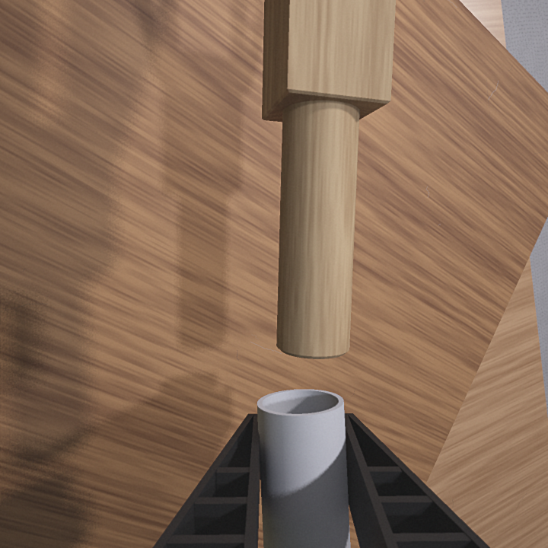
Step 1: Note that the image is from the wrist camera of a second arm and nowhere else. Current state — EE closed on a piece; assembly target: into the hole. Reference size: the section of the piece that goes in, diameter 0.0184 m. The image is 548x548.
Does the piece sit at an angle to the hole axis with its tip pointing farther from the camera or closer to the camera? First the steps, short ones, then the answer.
If it were straight, the piece would be seen about 80° from end-on
It's seen about 75° from end-on
Its back end leans 80 - 75 = 5° closer to the camera, so its tip points farther from the camera
So: farther

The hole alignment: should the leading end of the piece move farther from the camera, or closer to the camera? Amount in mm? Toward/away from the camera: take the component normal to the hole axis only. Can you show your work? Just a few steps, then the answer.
Tip at (312, 349), hole at (300, 401)
Gap along the axis ≈ 11.9 mm
Pushed straight in, it lands at (314, 396)
Its miss has a component of 4.5 px farther from the camera
Scale that way ≈ 1.2 px/mm
Offset = 4.5 / 1.2 = 3.8 mm
So: closer, 3.8 mm

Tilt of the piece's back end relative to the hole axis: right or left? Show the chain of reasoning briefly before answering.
Tip at (312, 349)
50 mm back along its center line: (319, 147)
If it were straight, that would be at (303, 152)
The difference has a component of 15.6 px right
At about 4.05 px/mm, that's 15.6 / 4.05 = 3.9 mm
Its back end leans asin(3.9 / 50) = 4° that way, so its tip points left
So: right

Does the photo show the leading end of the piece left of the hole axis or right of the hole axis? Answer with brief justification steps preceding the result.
Tip at (312, 349), hole at (300, 401)
Gap along the axis ≈ 11.9 mm
Pushed straight in, it lands at (314, 396)
Its miss has a component of 14.7 px right
Scale that way ≈ 4.02 px/mm
Offset = 14.7 / 4.02 = 3.7 mm
So: right

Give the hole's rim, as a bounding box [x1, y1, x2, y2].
[262, 390, 338, 413]

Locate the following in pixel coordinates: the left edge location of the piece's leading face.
(279, 348)
